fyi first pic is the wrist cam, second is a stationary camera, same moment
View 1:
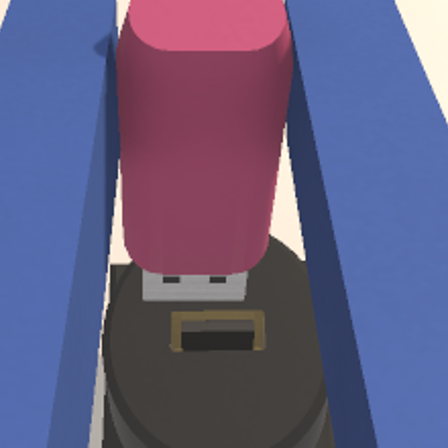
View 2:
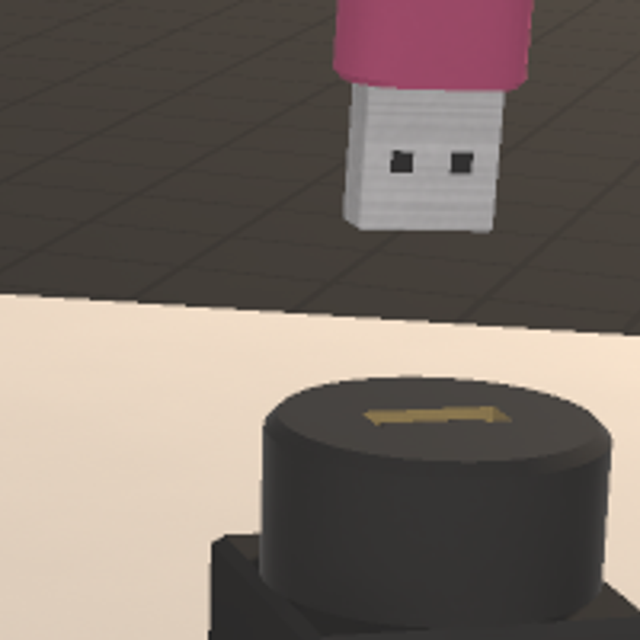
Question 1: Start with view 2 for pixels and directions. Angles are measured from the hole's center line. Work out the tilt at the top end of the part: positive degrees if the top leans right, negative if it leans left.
+2°

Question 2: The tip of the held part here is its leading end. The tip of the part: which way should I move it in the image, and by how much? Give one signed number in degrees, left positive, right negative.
-2°

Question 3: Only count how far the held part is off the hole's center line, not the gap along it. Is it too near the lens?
Yes

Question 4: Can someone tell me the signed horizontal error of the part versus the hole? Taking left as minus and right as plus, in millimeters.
-2.4 mm

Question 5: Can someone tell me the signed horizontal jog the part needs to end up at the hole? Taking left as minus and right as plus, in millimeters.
+2.4 mm
